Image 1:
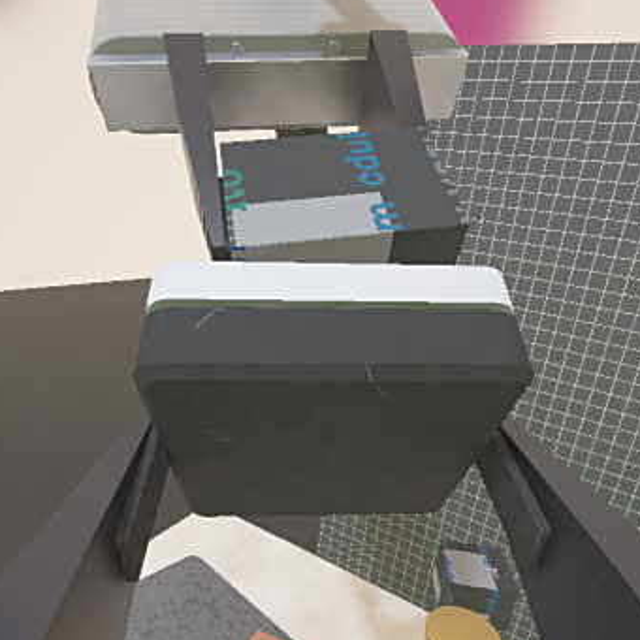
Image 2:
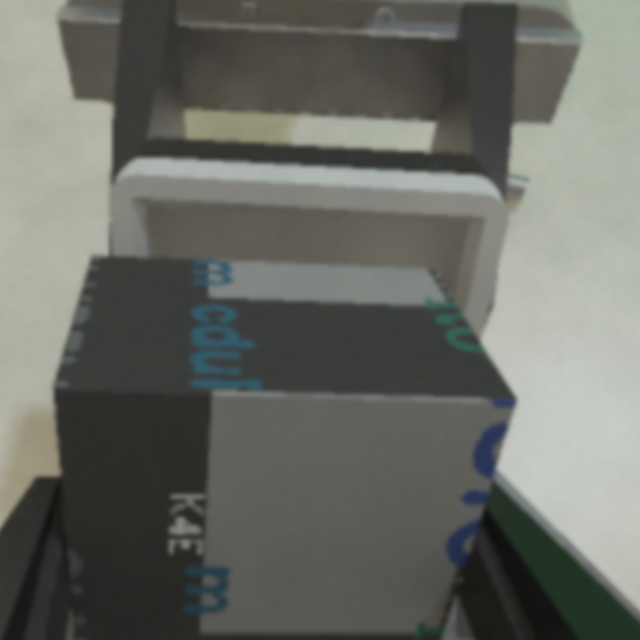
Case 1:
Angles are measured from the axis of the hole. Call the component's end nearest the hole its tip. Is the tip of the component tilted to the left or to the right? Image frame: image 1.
The tip is tilted to the right.
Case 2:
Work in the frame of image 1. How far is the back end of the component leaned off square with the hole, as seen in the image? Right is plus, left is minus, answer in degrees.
-7°
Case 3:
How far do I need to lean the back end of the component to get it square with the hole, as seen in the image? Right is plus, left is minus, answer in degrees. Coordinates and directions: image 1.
7°
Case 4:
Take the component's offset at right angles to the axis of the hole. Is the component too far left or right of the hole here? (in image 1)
right
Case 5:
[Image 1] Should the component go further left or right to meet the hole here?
left
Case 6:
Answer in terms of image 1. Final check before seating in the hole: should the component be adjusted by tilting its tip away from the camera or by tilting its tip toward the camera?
It should be adjusted by tilting its tip 2° toward the camera.
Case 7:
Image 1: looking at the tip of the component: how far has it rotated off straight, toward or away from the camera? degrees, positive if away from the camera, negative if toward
+2°
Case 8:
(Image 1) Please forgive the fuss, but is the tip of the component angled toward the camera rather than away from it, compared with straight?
No
